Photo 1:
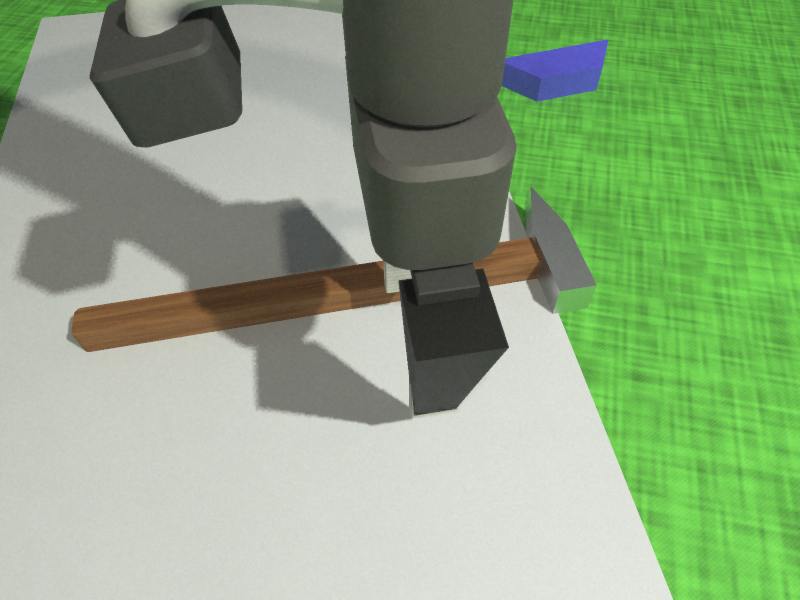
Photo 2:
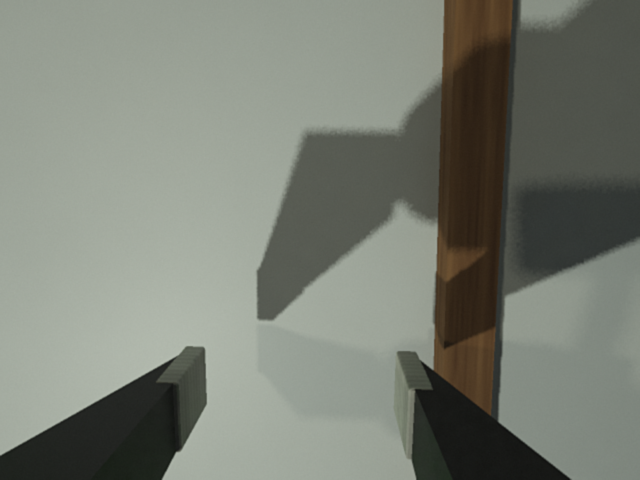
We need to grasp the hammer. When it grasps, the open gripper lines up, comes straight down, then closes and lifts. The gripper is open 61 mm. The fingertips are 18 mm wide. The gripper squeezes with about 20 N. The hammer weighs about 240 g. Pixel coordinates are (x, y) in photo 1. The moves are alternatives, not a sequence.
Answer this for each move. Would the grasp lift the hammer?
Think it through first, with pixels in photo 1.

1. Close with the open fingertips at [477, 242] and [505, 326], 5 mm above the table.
Way in: clear.
The fingers overlap it by 10 mm from their tips.
Width at the pads: 18 mm
Once gripped, the pads press on it head-on.
Weight: about 240 g
Center of mass: [514, 262], 15 mm horizontally from the middle of where it's gripped
The pads can hold that.
Answer: Yes.

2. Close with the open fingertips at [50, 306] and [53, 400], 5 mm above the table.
Way in: clear.
Between the pads: nothing. They close 5 mm to the side of it.
Answer: No.

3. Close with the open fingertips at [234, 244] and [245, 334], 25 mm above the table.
Way in: clear.
Between the pads: nothing. They close 10 mm short of it.
Answer: No.
